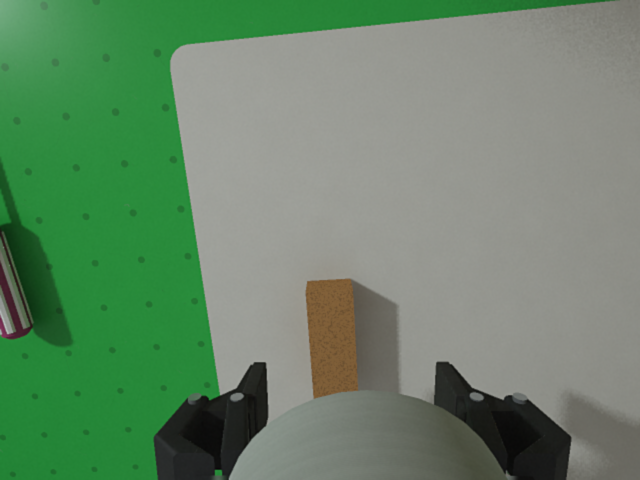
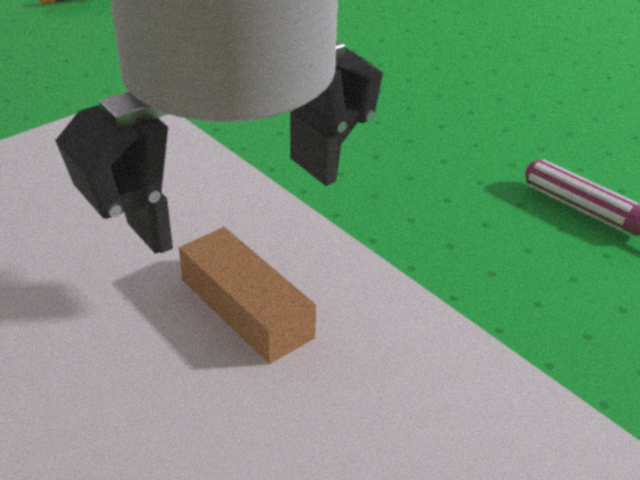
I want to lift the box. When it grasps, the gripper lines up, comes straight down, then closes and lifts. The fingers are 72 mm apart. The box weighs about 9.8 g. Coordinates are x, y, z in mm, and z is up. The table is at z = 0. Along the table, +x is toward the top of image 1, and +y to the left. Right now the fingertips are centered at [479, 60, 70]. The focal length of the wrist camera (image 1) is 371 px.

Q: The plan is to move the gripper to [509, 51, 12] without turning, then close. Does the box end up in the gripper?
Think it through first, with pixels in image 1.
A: Open fingertips: [298, 283] and [424, 282]
Their height above the table: 12 mm
Way in: clear.
The fingers overlap it by 9 mm from their tips.
Width at the pads: 27 mm
Once gripped, the pads press on it about 5° from head-on.
Weight: about 9.8 g
Center of mass: [332, 342], 32 mm horizontally from the middle of where it's gripped
The pads can hold that.
Answer: Yes.
